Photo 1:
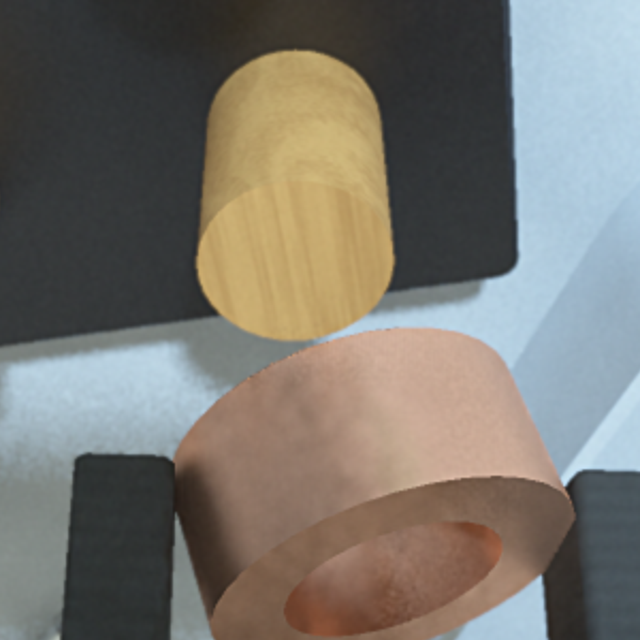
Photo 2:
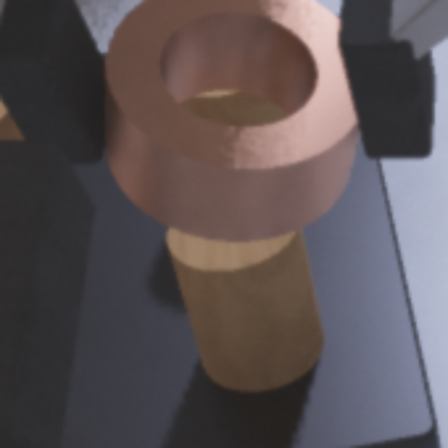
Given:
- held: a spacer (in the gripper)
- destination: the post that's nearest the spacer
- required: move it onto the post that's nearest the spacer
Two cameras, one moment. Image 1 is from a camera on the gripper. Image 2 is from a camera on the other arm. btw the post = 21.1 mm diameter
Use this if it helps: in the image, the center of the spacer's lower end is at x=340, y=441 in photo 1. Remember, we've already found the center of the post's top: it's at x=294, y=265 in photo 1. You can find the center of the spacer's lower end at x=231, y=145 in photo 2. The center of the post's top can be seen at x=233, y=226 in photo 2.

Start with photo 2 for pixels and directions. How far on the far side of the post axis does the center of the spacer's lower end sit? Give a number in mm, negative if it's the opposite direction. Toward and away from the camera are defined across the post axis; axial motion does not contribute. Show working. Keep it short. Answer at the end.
Photo 2: leading end at x=231, y=145, post at x=233, y=226
Photo 1: leading end at x=340, y=441, post at x=294, y=265
Let g be the gap along the axis, d the offset away from photo 2's camera, and s the offset to the right in photo 2
s ≈ 2.7 mm
In photo 2 it looks 11.7 mm out along the axis: 0.79 g + 0.61 d = 11.7
In photo 1 it looks 17.5 mm out along the axis: 0.6 g - 0.78 d - 0.2 s = 17.5
Solving: g = 20.5 mm, d = -7.4 mm
So: -7.4
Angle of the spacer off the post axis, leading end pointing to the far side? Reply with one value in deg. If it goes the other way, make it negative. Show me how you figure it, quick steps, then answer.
If it were straight, the spacer would be seen about 56° from end-on
It's seen about 40° from end-on
Its back end leans 56 - 40 = 16° to the near side, so its leading end points to the far side
So: +16
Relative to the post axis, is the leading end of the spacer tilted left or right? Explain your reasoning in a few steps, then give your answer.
Leading end at x=231, y=145
10 mm back along its center line: x=236, y=99
If it were straight, that would be at x=218, y=88
The difference has a component of 15.4 px right
At about 7.16 px/mm, that's 15.4 / 7.16 = 2.2 mm
Its back end leans asin(2.2 / 10) = 13° that way, so its leading end points left
So: Left
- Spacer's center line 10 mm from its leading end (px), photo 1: x=371, y=525
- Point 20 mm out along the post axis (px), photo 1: x=296, y=390
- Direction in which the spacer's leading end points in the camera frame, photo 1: [-0.26, -0.84, 0.48]
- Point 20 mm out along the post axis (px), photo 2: x=207, y=124
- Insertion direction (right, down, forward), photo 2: [0.08, 0.78, 0.63]
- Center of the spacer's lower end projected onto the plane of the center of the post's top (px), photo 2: x=256, y=251
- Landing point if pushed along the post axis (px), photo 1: x=334, y=312
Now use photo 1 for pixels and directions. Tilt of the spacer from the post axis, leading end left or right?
Left
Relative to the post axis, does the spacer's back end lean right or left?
Right
